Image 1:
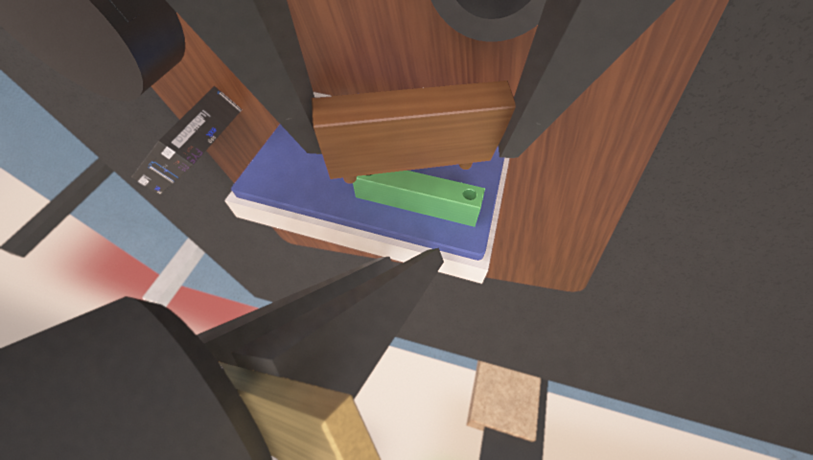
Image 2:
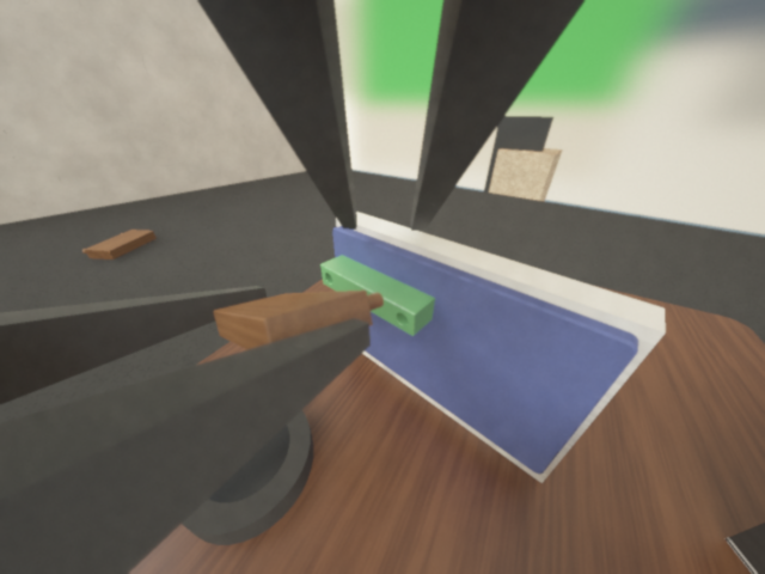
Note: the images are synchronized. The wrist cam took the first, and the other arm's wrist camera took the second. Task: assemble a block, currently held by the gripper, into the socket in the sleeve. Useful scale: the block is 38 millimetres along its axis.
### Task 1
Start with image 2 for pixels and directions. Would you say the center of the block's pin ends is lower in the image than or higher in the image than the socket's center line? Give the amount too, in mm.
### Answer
Higher, 3.2 mm
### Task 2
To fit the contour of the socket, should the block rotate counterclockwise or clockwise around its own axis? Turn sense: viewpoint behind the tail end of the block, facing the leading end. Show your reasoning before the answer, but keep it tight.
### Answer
Across its leading end, its midline runs from x=340, y=293 to x=342, y=305
Matched to the socket, that would run from x=342, y=293 to x=341, y=304
So it's rolled about 27° counterclockwise
=> Clockwise
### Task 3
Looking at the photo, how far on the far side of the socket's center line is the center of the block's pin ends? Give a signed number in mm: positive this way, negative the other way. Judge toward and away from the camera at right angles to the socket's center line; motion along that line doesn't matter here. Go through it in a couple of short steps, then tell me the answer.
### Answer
Image 2: leading end at x=341, y=299, socket at x=361, y=296
Image 1: leading end at x=408, y=171, socket at x=418, y=182
Let g be the gap along the axis, d the offset away from image 2's camera, and s the offset downward in image 2
s ≈ -3.2 mm
In image 2 it looks 7.2 mm out along the axis: 0.83 g + 0.56 d + 0.01 s = 7.2
In image 1 it looks -3.8 mm across the axis (right is positive): 0.87 d - 0.49 s = -3.8
Solving: g = 12.9 mm, d = -6.2 mm
=> -6.2
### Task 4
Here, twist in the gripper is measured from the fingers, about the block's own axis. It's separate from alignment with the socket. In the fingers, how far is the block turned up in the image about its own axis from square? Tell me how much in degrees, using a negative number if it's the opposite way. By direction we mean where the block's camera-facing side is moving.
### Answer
11
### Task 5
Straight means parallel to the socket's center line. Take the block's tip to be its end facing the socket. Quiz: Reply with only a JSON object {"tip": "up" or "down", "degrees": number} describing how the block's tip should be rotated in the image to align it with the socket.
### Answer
{"tip": "up", "degrees": 12}
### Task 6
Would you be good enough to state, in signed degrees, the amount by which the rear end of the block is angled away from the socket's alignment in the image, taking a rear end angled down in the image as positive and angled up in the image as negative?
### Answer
-12°
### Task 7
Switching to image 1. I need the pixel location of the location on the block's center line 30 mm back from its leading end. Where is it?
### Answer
x=413, y=120
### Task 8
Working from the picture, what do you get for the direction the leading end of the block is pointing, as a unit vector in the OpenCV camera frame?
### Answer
[-0.06, 0.36, 0.93]
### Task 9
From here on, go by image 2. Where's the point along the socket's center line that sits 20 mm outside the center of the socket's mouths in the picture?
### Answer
x=325, y=318
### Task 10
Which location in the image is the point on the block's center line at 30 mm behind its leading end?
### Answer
x=263, y=322
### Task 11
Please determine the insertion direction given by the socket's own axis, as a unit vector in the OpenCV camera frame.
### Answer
[0.66, -0.41, 0.63]
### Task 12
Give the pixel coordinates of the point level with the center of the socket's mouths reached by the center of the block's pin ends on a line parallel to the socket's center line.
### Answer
x=364, y=286
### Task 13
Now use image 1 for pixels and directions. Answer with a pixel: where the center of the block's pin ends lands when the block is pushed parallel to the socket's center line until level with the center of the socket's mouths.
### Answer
x=408, y=192
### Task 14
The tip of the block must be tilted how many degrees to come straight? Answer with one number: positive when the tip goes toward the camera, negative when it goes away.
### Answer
+11°
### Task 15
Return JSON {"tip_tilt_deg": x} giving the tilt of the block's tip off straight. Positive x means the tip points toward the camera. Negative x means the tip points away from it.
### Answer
{"tip_tilt_deg": -11}
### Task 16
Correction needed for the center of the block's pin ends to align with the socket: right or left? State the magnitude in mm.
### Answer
Right, 3.9 mm
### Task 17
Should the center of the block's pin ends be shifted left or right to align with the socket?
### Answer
Right
